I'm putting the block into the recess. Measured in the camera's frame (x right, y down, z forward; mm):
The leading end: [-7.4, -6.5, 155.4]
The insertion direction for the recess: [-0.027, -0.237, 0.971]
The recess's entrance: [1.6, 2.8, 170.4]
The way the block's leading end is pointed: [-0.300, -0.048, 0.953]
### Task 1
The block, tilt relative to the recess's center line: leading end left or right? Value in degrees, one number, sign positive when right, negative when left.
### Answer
-16
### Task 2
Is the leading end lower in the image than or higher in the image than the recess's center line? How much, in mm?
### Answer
Higher, 12.5 mm
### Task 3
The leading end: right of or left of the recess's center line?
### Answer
Left
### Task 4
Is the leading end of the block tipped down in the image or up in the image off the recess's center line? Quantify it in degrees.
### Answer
Down, 10 deg
